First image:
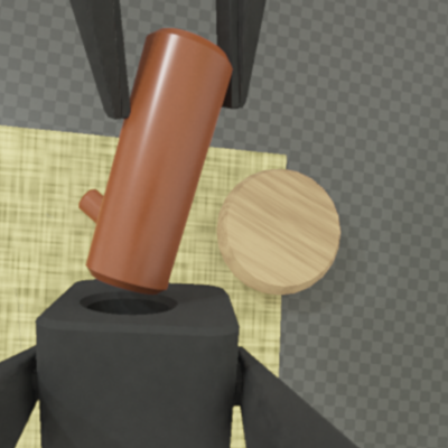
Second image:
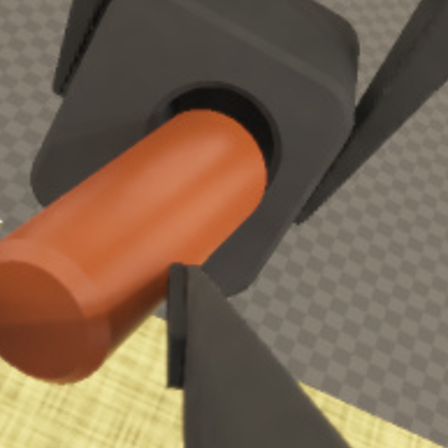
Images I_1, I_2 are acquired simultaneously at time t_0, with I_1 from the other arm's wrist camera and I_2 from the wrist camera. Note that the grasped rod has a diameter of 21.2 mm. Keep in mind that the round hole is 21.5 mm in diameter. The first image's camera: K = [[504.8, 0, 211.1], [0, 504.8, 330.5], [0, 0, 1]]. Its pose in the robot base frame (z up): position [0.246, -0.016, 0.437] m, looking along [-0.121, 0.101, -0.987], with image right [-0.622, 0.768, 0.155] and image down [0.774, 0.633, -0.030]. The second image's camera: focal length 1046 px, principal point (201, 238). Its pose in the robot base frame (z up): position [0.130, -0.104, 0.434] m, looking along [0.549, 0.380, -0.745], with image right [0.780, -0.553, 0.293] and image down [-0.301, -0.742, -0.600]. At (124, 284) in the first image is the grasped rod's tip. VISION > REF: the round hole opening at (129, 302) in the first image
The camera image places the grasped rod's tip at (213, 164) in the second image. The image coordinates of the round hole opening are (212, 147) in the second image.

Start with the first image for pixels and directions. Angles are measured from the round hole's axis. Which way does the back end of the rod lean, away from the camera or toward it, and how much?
Away from the camera, 4 degrees.
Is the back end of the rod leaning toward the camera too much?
No
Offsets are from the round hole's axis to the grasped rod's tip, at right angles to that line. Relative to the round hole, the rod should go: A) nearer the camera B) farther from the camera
A
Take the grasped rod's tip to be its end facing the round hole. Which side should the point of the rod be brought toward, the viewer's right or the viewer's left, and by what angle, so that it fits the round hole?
The viewer's right, 15°
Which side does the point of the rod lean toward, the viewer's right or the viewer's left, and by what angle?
The viewer's left, 15°
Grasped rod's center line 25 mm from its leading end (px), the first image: (152, 186)
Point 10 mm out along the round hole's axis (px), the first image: (129, 263)
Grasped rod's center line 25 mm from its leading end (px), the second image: (147, 220)
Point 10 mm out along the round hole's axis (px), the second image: (203, 170)
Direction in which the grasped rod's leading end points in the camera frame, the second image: [0.41, -0.40, 0.82]
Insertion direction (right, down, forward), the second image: [0.16, -0.47, 0.87]
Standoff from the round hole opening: 4.5 mm
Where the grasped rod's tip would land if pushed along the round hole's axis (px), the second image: (216, 154)
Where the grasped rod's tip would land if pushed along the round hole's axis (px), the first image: (124, 301)
